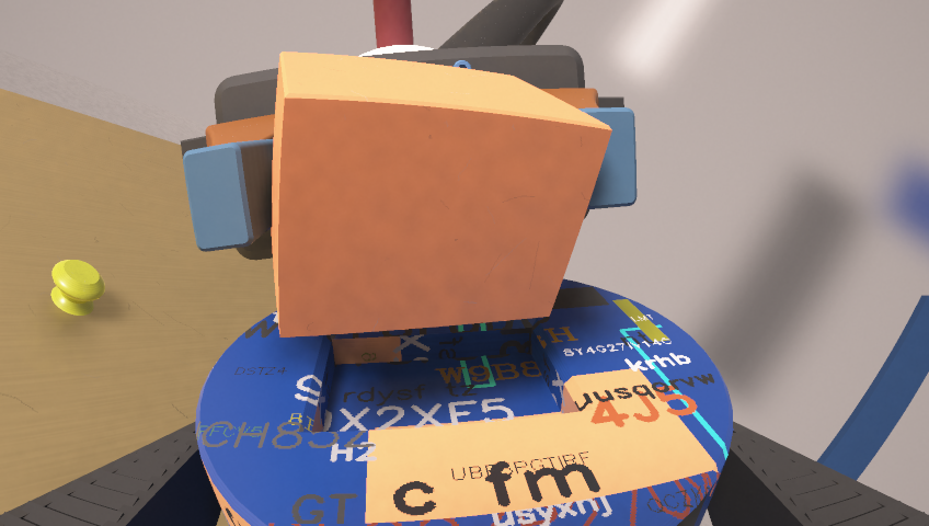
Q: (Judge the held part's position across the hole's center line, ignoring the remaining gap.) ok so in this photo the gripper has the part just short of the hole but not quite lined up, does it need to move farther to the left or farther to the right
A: farther to the right
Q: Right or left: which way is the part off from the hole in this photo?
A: It's off to the left.
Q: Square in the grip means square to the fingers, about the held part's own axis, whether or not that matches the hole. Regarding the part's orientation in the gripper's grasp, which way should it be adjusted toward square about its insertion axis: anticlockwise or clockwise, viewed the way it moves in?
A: Clockwise
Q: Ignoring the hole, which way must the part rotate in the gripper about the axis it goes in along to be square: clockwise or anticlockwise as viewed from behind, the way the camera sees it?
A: clockwise
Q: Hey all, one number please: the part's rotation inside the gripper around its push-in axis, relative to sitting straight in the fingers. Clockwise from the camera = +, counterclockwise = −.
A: -13°
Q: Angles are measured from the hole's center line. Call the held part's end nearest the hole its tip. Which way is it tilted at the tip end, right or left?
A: left
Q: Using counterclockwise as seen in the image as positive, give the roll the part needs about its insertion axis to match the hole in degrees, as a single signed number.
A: -15
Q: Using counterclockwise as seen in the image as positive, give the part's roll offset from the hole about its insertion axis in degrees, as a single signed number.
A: 15
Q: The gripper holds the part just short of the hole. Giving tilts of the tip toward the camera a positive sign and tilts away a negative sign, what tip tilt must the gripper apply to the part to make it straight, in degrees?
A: +12°
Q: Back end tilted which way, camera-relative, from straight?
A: Toward the camera.
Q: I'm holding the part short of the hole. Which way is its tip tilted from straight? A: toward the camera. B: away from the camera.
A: B
